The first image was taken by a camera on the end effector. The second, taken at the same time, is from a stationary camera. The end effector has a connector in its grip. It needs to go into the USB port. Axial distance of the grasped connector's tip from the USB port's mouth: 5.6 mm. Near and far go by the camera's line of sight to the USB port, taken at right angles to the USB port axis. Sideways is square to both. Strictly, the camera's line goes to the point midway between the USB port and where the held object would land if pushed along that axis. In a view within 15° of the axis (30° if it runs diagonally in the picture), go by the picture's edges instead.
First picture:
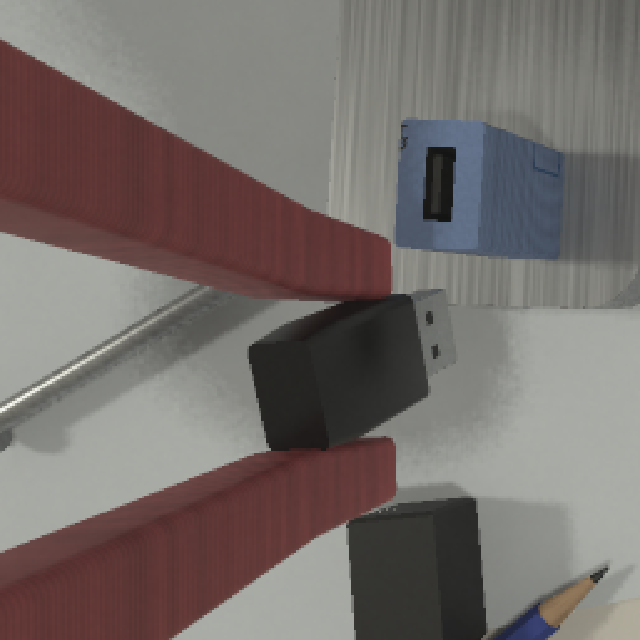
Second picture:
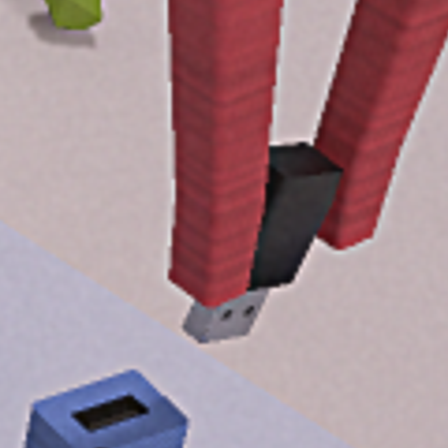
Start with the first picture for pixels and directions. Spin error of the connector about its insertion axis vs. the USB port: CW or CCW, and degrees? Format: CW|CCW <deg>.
CCW 5.3
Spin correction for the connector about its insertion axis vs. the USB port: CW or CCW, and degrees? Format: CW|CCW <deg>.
CW 5.3
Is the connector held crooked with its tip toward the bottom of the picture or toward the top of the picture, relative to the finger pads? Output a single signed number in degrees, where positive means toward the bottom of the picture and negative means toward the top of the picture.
-15.4
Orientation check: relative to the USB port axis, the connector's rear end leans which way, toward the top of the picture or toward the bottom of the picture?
down
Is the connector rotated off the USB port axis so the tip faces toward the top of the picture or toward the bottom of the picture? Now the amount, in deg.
up, 14.6°
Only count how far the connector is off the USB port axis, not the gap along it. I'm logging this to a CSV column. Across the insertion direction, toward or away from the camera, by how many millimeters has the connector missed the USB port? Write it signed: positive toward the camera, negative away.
6
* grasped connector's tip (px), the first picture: (438, 325)
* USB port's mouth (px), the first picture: (439, 183)
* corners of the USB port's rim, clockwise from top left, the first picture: (426, 146), (455, 147), (451, 221), (422, 220)
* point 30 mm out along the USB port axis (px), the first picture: (322, 155)
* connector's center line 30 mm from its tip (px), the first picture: (312, 386)
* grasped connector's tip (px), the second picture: (213, 332)
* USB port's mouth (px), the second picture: (110, 412)
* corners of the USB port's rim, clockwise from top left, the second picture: (70, 413), (131, 393), (151, 412), (89, 432)
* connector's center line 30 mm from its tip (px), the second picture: (287, 182)
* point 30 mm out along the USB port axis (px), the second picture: (142, 266)
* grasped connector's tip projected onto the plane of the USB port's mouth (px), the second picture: (207, 358)
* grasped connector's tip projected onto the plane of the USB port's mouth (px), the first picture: (456, 325)
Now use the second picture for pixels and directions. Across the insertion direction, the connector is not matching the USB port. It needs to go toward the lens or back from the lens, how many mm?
Toward the lens, 20 mm.
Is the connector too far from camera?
Yes
